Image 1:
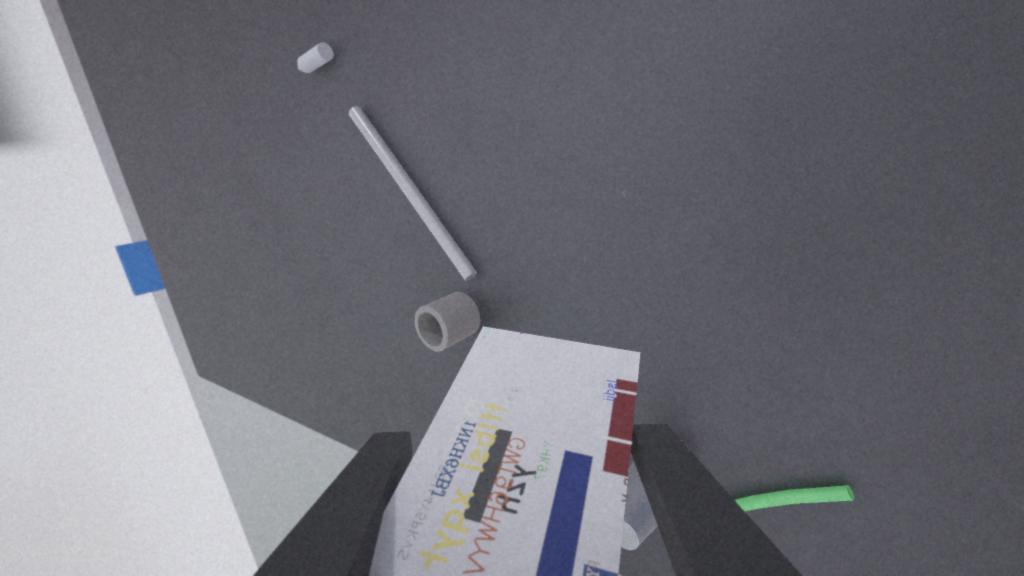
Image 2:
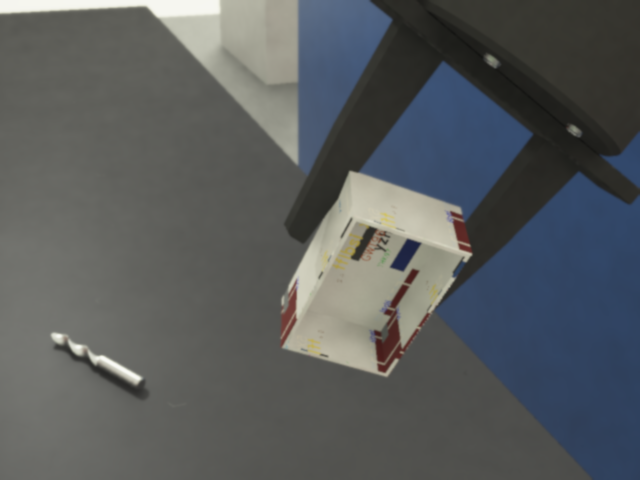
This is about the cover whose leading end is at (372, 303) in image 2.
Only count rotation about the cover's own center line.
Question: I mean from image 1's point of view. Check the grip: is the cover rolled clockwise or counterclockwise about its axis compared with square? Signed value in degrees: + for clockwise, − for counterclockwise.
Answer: +17
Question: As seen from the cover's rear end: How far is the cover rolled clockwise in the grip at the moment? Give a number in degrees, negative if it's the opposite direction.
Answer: +17
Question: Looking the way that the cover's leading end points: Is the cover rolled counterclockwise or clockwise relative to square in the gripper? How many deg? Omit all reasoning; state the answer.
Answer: clockwise, 17°
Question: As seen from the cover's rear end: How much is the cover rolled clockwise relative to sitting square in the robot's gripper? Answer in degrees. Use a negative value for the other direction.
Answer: +17
